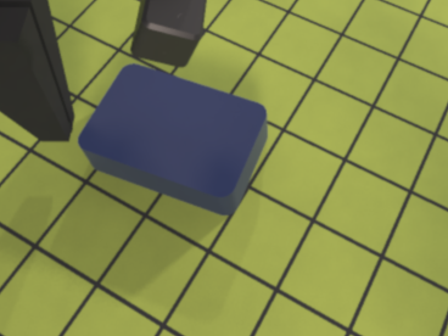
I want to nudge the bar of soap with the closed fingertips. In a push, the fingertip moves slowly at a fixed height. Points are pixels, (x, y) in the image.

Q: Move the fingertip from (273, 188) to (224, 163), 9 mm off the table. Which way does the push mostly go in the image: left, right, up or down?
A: left

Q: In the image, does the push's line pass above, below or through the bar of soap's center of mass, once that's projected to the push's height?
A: Through it

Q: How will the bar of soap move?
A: It slides along with almost no turn.
